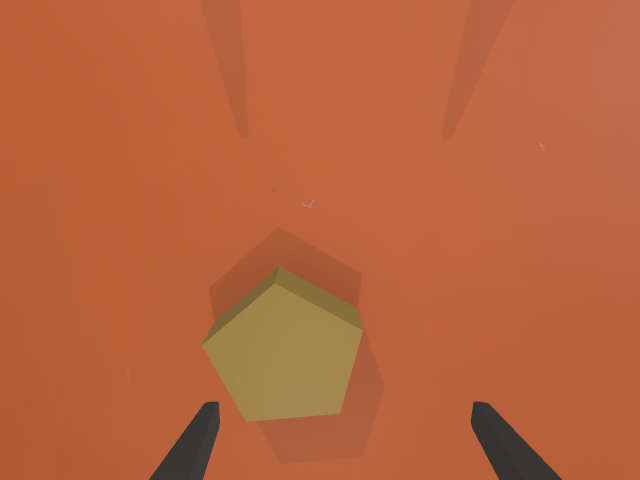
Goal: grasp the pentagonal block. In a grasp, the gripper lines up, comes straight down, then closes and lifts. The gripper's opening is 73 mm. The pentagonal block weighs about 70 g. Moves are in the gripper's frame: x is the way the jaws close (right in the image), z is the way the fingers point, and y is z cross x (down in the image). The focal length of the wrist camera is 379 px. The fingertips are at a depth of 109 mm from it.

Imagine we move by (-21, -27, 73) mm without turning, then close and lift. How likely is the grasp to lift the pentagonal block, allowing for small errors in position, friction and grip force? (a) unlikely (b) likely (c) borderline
a
